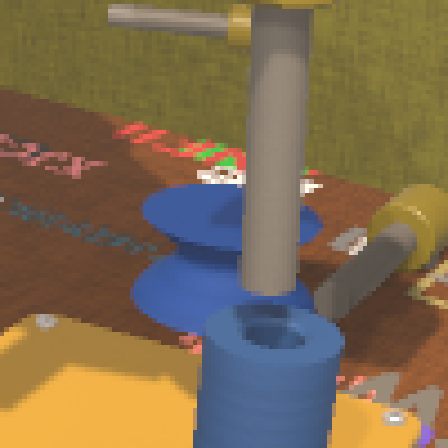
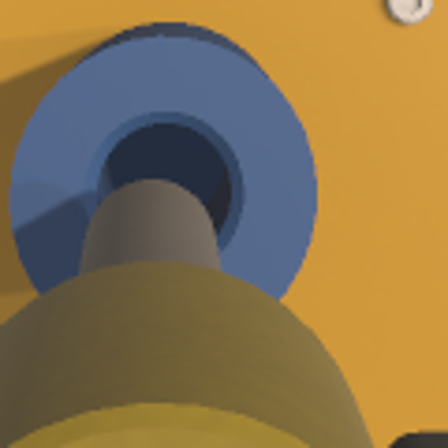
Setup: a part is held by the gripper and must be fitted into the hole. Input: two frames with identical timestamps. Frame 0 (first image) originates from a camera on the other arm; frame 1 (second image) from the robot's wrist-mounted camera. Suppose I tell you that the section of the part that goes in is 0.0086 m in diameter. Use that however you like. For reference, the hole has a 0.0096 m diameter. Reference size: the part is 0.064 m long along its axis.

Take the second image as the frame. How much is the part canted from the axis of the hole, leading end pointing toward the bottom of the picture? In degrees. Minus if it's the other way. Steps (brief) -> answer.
Leading end at x=150, y=247
30 mm back along its center line: x=150, y=380
If it were straight, that would be at x=139, y=349
The difference has a component of 31.3 px toward the bottom of the picture
At about 22.29 px/mm, that's 31.3 / 22.29 = 1.4 mm
Its back end leans asin(1.4 / 30) = 3° that way, so its leading end points toward the top of the picture
Answer: -3

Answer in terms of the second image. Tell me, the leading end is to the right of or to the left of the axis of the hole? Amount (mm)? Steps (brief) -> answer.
Leading end at x=150, y=247, hole at x=164, y=194
Gap along the axis ≈ 7.3 mm
Pushed straight in, it lands at x=152, y=230
Its miss has a component of 11.6 px left
Scale that way ≈ 14.26 px/mm
Offset = 11.6 / 14.26 = 0.8 mm
Answer: Left, 0.8 mm

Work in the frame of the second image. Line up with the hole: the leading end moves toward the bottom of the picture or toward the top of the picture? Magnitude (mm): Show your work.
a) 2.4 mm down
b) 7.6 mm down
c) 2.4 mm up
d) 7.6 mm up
Leading end at x=150, y=247, hole at x=164, y=194
Gap along the axis ≈ 7.3 mm
Pushed straight in, it lands at x=152, y=230
Its miss has a component of 35.8 px toward the bottom of the picture
Scale that way ≈ 14.96 px/mm
Offset = 35.8 / 14.96 = 2.4 mm
Answer: c

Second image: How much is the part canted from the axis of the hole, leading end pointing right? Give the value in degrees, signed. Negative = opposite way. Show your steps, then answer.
Leading end at x=150, y=247
30 mm back along its center line: x=150, y=380
If it were straight, that would be at x=139, y=349
The difference has a component of 11.3 px right
At about 20.88 px/mm, that's 11.3 / 20.88 = 0.5 mm
Its back end leans asin(0.5 / 30) = 1° that way, so its leading end points left
Answer: -1
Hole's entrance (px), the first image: x=274, y=332
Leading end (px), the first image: x=267, y=283
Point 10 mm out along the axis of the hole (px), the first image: x=281, y=273
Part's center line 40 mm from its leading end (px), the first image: x=281, y=27
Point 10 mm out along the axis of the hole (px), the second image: x=162, y=215
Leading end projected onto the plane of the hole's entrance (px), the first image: x=262, y=326

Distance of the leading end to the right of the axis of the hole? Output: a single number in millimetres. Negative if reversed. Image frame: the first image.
-2.0
